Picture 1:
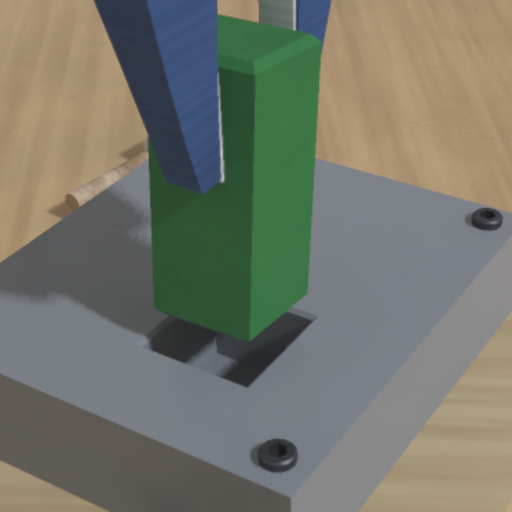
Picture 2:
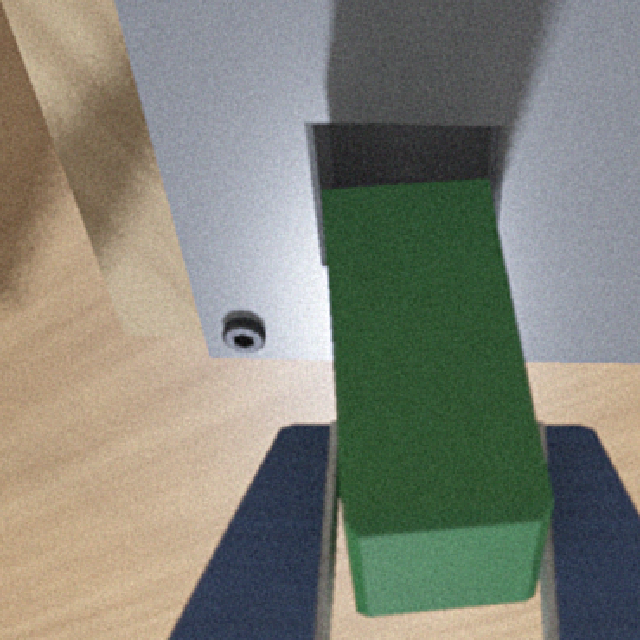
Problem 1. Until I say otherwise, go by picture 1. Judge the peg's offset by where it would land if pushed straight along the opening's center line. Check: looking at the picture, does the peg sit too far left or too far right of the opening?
Too far right
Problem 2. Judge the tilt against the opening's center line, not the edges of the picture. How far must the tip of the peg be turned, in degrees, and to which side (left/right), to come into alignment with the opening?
3 degrees, right
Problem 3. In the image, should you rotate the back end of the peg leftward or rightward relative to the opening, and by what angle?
Leftward, 3°
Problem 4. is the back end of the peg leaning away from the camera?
yes
